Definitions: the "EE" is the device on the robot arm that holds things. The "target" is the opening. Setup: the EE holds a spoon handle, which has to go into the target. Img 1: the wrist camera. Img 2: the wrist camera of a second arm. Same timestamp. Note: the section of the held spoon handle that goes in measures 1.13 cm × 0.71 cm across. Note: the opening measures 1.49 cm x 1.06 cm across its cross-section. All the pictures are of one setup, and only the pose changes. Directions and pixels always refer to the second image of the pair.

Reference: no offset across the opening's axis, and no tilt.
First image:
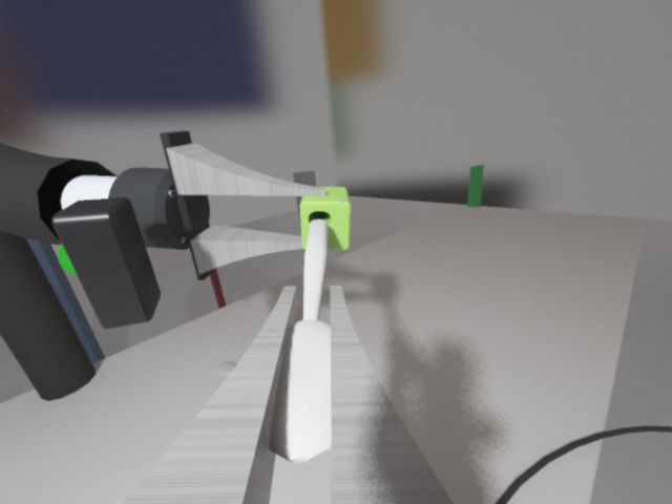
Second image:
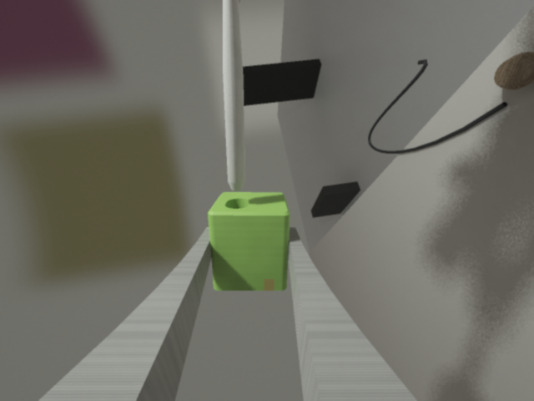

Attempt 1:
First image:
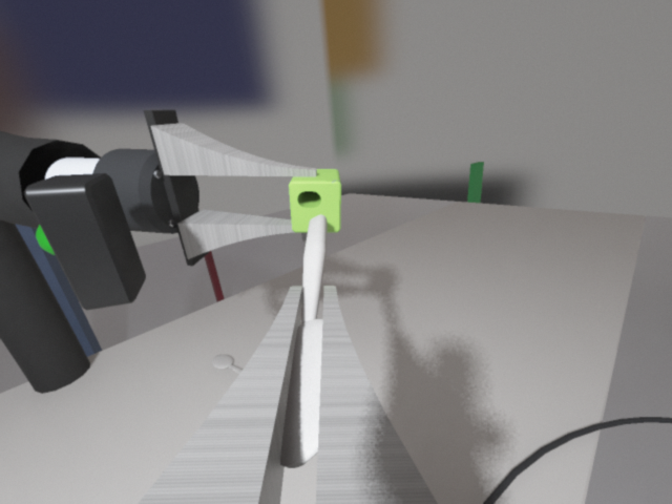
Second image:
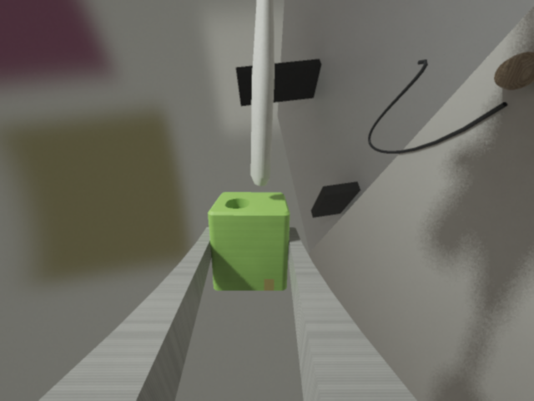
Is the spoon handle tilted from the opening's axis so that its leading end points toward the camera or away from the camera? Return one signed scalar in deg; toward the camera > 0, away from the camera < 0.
0

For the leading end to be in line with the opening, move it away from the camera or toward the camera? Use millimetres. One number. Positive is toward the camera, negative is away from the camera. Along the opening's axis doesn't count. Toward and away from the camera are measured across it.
4.9

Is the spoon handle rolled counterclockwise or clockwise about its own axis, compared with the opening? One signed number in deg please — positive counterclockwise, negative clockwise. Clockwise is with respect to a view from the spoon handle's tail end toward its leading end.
28

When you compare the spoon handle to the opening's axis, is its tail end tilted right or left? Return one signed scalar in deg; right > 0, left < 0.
2

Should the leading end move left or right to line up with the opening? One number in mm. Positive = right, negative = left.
-10.5

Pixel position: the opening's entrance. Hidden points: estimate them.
[237, 203]

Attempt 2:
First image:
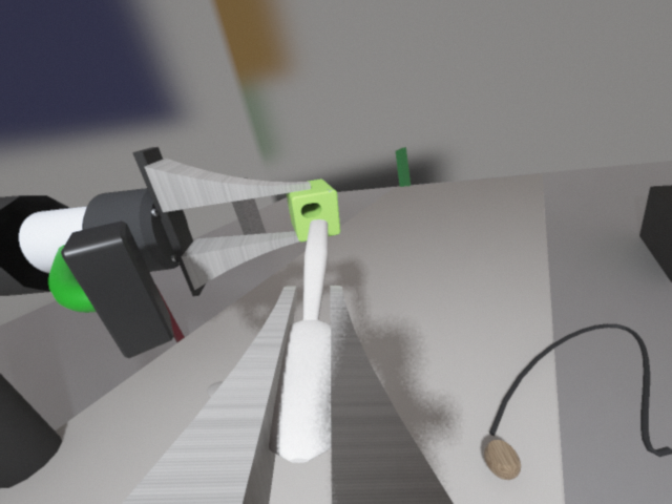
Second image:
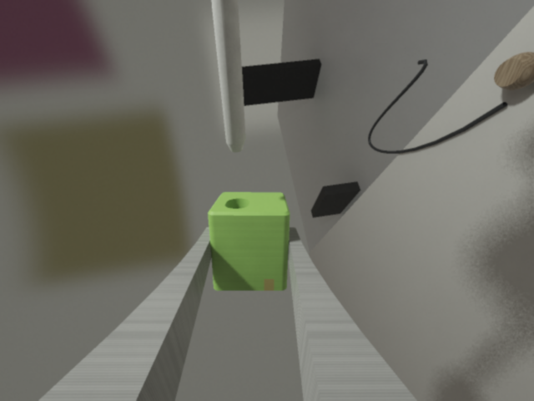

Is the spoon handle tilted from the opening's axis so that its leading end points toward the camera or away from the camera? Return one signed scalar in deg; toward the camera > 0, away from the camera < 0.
-15

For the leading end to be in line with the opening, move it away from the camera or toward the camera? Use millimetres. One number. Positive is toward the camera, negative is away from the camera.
-0.1

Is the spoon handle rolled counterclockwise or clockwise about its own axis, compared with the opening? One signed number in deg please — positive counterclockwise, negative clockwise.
-6

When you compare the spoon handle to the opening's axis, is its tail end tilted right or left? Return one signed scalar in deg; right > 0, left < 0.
-3

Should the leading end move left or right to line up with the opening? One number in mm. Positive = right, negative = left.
-0.5

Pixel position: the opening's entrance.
[237, 203]

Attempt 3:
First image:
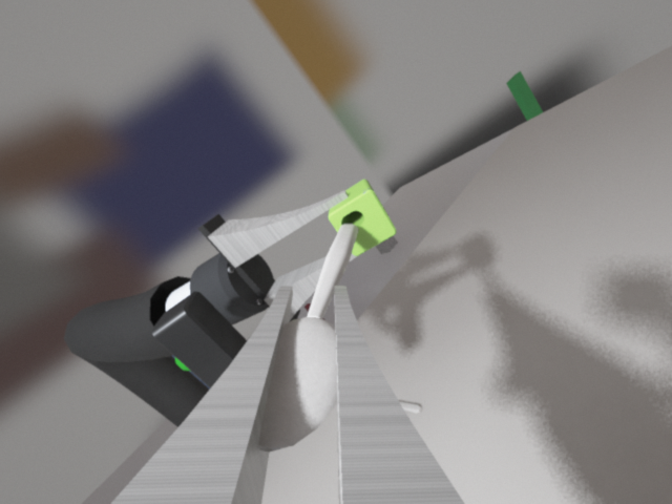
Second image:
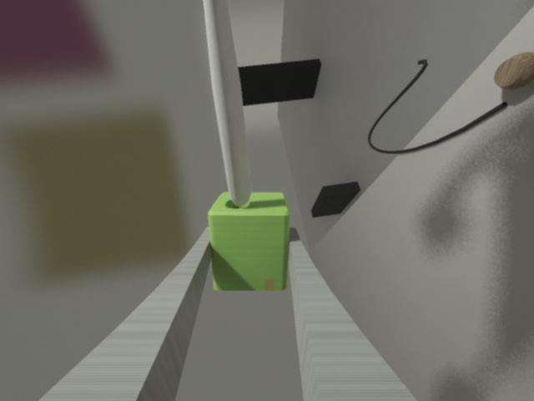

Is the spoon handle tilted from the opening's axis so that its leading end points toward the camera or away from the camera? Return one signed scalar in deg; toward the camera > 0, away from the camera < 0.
-8

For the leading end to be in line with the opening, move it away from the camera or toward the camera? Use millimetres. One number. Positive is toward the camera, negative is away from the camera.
-3.8

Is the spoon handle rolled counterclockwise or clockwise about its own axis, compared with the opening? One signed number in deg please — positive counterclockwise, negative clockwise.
-31

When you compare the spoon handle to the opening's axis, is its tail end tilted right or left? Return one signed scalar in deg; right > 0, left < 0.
-5

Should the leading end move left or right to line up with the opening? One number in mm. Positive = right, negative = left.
-2.0

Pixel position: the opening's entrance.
[237, 203]

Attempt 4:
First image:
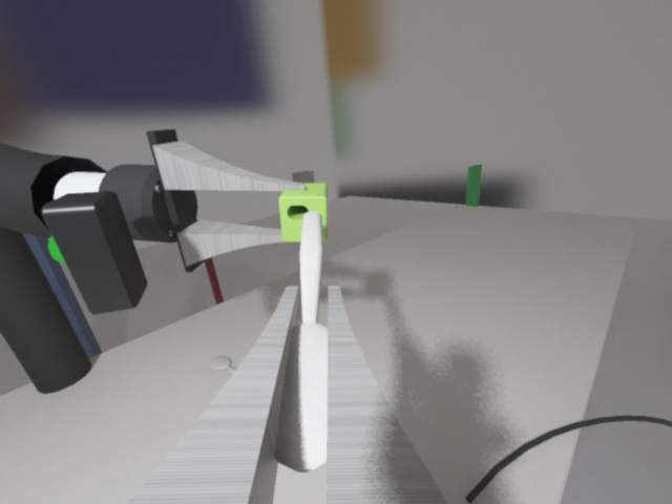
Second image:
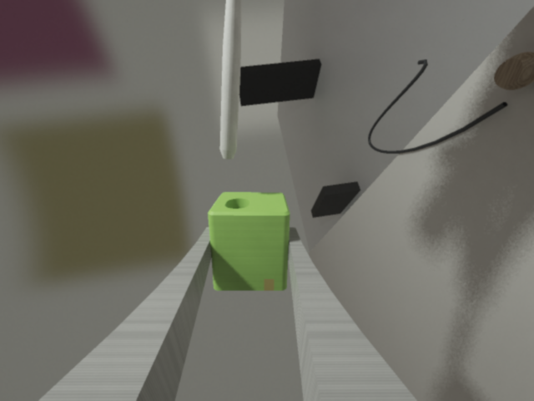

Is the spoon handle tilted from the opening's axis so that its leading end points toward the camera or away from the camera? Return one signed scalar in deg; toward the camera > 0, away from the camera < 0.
1

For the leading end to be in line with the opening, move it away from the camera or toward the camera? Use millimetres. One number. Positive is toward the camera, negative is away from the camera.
11.9

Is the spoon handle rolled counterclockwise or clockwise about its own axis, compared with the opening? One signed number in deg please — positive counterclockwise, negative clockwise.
0

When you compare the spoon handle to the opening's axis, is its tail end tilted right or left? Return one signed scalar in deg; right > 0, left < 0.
5

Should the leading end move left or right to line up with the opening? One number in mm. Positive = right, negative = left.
3.5

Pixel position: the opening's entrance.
[237, 203]
